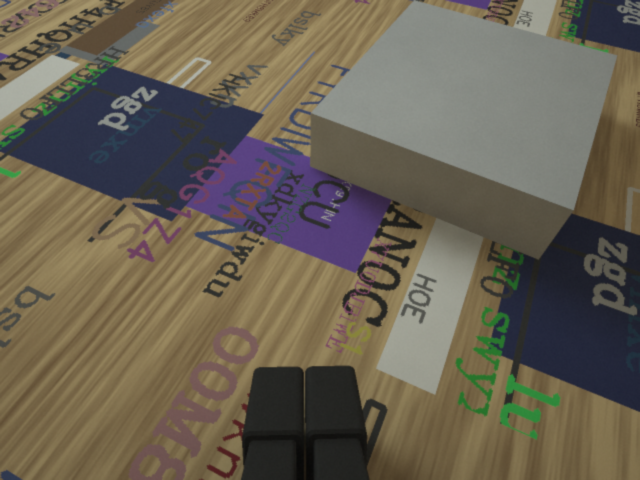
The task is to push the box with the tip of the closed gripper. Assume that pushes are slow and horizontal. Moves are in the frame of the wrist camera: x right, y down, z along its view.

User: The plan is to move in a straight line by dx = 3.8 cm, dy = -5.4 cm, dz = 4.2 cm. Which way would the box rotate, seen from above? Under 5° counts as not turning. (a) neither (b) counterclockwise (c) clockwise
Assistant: a
